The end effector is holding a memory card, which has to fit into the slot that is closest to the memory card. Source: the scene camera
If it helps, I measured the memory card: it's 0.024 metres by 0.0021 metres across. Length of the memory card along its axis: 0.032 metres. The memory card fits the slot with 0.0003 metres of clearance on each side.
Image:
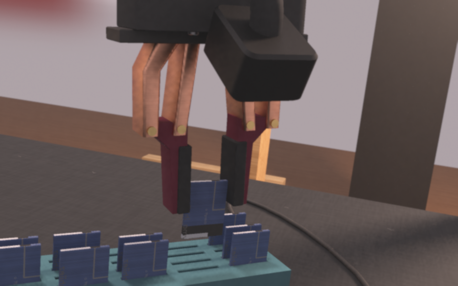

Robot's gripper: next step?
It's lined up and straight, so slide it straight in.

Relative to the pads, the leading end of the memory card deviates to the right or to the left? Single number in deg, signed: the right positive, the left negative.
-4

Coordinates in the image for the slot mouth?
(198, 268)

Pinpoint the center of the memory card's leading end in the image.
(201, 236)

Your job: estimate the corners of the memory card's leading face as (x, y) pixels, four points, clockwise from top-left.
(180, 237), (220, 233), (222, 235), (182, 239)

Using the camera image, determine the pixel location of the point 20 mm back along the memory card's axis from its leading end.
(205, 202)

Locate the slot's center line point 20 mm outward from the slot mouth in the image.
(202, 235)

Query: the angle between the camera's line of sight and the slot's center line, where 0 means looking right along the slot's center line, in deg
64

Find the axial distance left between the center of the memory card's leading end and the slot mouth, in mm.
19.2

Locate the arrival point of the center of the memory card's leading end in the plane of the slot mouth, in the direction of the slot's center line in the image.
(198, 268)

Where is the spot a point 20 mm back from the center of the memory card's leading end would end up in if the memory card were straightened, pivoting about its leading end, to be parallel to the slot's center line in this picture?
(205, 202)

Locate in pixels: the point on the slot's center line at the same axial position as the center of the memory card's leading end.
(201, 236)
